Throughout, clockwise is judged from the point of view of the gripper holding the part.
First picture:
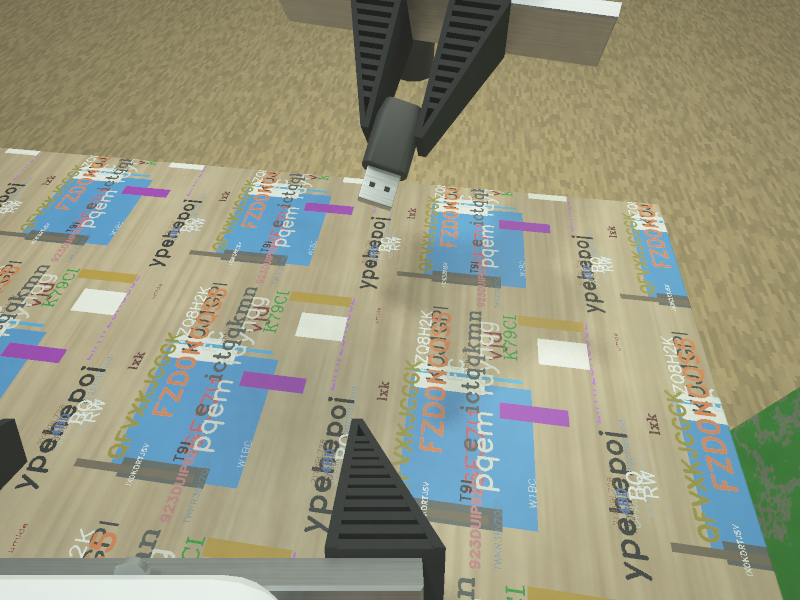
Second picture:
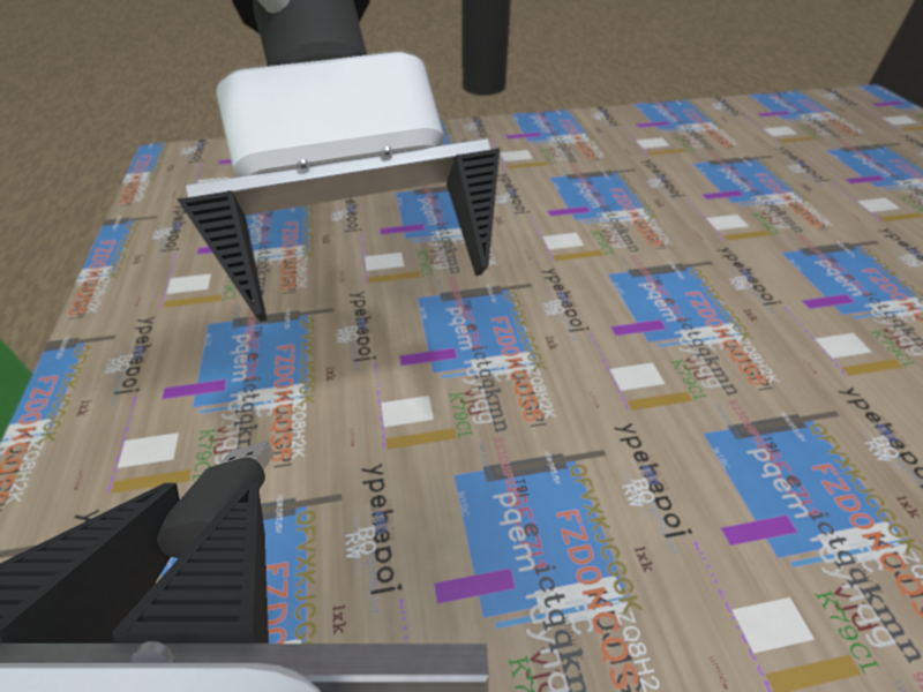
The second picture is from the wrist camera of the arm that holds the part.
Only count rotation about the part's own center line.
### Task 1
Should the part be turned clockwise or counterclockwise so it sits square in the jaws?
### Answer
clockwise
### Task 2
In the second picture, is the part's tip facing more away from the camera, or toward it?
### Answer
away
